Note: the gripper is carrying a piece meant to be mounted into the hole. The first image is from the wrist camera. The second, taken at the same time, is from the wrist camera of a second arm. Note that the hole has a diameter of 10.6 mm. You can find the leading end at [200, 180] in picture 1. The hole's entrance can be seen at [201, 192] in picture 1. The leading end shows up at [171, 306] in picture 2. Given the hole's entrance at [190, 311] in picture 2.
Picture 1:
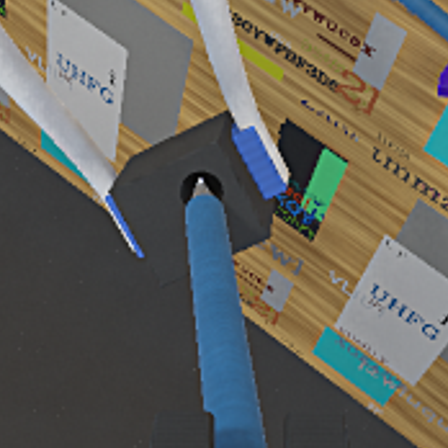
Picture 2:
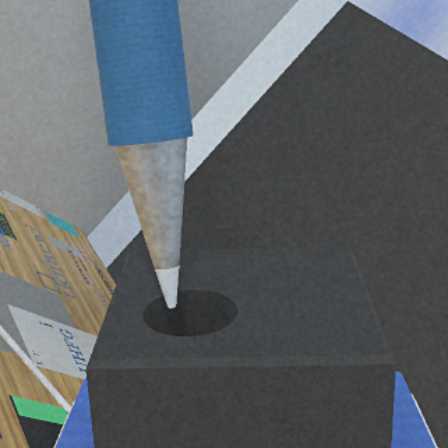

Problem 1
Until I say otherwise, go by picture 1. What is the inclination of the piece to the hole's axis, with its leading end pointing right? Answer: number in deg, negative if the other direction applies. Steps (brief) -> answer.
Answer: Leading end at [200, 180]
50 mm back along its center line: [214, 283]
If it were straight, that would be at [173, 254]
The difference has a component of 48.6 px right
At about 5.21 px/mm, that's 48.6 / 5.21 = 9.3 mm
Its back end leans asin(9.3 / 50) = 11° that way, so its leading end points left
Answer: -11
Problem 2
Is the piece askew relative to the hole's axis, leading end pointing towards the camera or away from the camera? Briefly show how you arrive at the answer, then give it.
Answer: Leading end at [200, 180]
50 mm back along its center line: [214, 283]
If it were straight, that would be at [173, 254]
The difference has a component of 15.9 px away from the camera
At about 4.85 px/mm, that's 15.9 / 4.85 = 3.3 mm
Its back end leans asin(3.3 / 50) = 4° that way, so its leading end points towards the camera
Answer: Towards
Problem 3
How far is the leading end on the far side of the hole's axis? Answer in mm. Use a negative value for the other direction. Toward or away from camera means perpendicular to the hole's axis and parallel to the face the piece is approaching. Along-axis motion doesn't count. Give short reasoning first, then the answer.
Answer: Picture 1: leading end at [200, 180], hole at [201, 192]
Picture 2: leading end at [171, 306], hole at [190, 311]
Let g be the gap along the axis, d the offset away from picture 1's camera, and s the offset to the right in picture 1
s ≈ -1.3 mm
In picture 1 it looks -2.5 mm out along the axis: 0.31 g + 0.95 d + 0.01 s = -2.5
In picture 2 it looks 0.6 mm out along the axis: 0.88 g + 0.3 d + 0.37 s = 0.6
Solving: g = 2.4 mm, d = -3.4 mm
Answer: -3.4
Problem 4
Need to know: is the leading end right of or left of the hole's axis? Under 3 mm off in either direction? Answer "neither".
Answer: neither
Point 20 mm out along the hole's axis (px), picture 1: [192, 218]
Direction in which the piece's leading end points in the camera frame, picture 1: [-0.10, -0.38, 0.92]
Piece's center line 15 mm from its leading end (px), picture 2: [154, 165]
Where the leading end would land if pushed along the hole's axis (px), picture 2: [173, 327]
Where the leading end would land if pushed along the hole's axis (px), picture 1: [201, 177]
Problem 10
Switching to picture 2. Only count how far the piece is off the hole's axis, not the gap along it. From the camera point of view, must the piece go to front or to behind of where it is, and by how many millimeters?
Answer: To behind, 3.2 mm
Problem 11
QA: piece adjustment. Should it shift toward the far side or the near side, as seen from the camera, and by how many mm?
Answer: Far side, 3.2 mm
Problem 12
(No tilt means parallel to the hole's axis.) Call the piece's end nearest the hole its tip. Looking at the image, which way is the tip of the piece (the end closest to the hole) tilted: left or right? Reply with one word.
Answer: right
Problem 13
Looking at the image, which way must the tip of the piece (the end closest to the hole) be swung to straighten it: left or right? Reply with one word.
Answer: left
